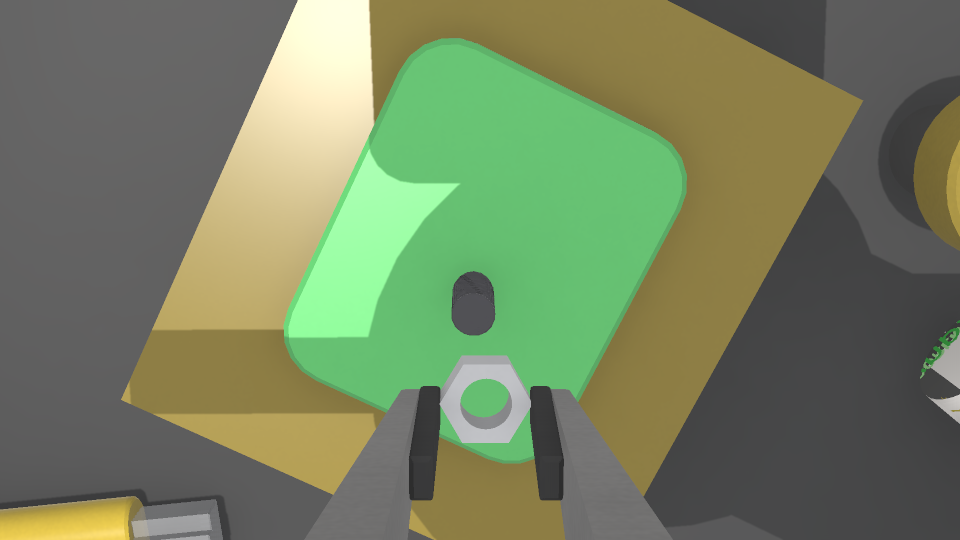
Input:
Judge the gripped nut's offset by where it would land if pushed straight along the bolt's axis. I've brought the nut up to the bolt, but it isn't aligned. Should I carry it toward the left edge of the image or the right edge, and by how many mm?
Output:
The left edge, 1.1 mm
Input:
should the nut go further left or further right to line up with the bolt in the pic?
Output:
further left
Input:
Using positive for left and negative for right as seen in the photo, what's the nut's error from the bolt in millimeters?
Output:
-1.1 mm
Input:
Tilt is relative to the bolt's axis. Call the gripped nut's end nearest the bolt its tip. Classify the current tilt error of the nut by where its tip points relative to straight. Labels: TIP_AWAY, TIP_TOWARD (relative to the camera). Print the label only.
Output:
TIP_AWAY
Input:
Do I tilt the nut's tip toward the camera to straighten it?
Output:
Yes.
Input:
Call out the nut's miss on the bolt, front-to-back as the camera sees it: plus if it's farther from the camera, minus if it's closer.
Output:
+7.0 mm
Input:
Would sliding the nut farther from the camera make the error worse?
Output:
Yes
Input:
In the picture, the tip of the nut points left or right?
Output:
left
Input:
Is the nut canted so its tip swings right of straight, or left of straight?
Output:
Left
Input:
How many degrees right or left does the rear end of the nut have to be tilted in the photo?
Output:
3° left.
